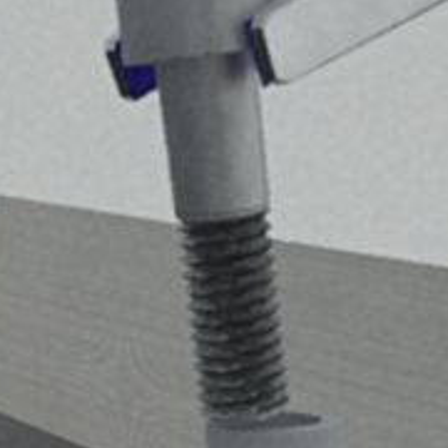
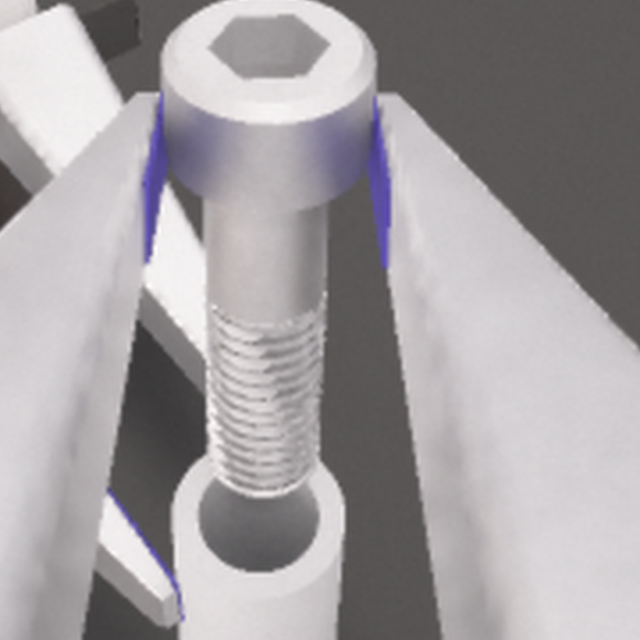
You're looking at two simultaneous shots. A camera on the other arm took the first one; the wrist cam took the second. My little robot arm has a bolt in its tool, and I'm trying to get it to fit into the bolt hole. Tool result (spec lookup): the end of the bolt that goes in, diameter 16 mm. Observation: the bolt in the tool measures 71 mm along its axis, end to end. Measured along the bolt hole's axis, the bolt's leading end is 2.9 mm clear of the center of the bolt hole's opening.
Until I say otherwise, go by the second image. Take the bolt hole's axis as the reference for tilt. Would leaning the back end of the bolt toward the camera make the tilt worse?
No
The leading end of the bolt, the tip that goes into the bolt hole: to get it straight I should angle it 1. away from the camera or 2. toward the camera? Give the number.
1
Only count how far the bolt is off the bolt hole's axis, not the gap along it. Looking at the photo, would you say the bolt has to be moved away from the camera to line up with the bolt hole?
No
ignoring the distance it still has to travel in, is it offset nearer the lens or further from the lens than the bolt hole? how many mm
further from the lens, 8 mm
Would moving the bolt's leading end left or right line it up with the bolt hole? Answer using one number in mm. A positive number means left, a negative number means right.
1
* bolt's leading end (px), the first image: (245, 409)
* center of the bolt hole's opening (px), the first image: (274, 419)
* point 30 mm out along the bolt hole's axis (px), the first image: (273, 245)
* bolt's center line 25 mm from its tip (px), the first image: (228, 262)
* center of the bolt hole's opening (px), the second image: (258, 515)
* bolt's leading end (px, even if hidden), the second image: (263, 455)
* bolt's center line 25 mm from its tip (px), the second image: (265, 330)
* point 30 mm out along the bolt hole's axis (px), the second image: (259, 396)
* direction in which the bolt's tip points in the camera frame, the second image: [0.00, 0.82, 0.57]
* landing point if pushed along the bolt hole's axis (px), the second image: (263, 465)
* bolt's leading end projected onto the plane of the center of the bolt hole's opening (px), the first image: (245, 425)
